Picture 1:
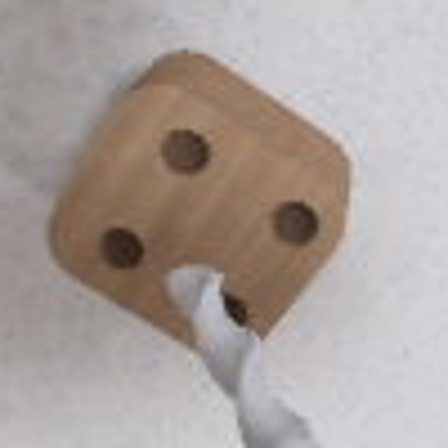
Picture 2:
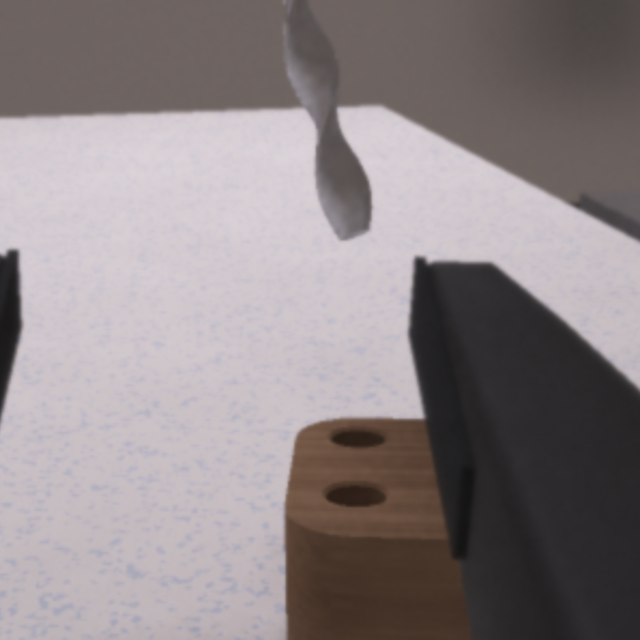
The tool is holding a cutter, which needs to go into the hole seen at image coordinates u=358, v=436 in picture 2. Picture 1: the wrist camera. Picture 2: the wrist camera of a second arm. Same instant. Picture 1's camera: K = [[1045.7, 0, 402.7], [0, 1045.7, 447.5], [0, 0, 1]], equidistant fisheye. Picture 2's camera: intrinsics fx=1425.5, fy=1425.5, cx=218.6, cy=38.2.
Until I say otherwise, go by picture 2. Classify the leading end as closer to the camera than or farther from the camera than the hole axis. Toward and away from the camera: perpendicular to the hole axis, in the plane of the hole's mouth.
closer

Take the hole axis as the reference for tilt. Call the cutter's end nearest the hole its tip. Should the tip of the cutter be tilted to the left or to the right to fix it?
The tip should be tilted to the left.

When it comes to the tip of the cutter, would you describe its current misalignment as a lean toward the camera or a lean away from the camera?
Toward

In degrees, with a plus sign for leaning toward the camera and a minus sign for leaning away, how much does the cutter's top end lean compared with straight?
-19.6°
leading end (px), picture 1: (192,276)
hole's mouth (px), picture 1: (293,224)
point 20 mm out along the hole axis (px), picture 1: (283,265)
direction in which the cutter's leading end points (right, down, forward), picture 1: [-0.39, -0.56, 0.73]
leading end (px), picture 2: (355,234)
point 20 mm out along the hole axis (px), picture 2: (356,337)
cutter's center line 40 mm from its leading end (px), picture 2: (304,32)
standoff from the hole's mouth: 44 mm
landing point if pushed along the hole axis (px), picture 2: (358,468)
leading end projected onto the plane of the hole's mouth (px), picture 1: (229,183)
